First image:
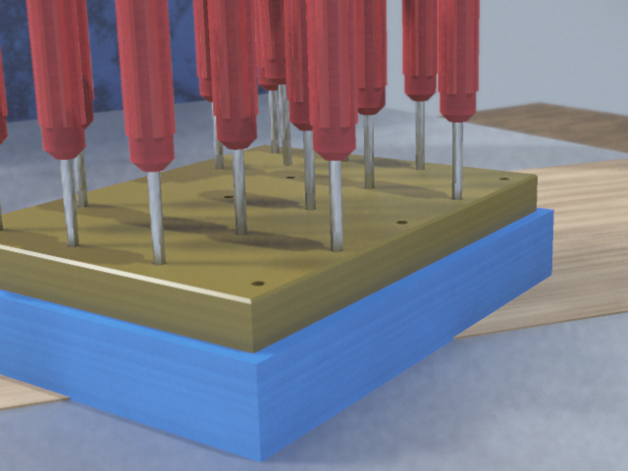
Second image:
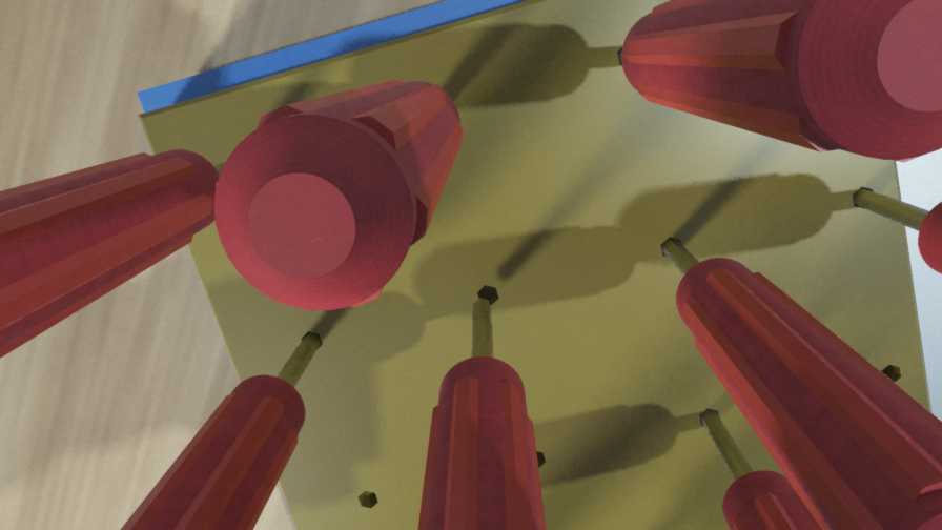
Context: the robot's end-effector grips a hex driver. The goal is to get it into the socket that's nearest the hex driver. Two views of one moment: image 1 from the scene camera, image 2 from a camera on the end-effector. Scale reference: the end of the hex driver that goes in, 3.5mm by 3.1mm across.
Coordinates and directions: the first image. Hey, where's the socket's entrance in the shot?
x=290, y=177

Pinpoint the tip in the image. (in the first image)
x=287, y=164

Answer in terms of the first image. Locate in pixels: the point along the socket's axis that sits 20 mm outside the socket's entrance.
x=289, y=125

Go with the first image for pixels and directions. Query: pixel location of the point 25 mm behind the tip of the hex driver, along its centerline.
x=283, y=99

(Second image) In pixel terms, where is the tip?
x=482, y=305

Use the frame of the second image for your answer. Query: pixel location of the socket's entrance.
x=488, y=295

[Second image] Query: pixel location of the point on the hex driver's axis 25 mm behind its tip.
x=482, y=366

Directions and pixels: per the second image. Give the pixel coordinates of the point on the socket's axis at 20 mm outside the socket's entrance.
x=486, y=332

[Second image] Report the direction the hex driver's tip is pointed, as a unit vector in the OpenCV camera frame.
[0.00, -0.31, 0.95]

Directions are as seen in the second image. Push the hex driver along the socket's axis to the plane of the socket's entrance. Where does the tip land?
x=482, y=297

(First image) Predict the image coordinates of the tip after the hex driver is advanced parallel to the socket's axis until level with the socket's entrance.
x=288, y=177

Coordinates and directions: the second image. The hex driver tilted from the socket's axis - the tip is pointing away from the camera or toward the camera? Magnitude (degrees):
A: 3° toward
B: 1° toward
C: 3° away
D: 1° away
A

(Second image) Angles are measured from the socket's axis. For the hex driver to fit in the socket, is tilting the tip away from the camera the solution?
Yes

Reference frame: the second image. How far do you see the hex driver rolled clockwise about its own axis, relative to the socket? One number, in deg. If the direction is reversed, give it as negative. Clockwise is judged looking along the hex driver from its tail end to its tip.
2

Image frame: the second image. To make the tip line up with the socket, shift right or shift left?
right

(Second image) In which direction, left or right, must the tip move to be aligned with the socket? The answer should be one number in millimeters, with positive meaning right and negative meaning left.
1

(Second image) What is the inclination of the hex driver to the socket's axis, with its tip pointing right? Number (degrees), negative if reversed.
-1

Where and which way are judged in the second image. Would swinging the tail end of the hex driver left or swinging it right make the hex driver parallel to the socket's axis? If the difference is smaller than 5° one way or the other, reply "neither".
neither

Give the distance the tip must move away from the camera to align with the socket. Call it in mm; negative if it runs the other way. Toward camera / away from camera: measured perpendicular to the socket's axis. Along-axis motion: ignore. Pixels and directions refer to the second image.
0
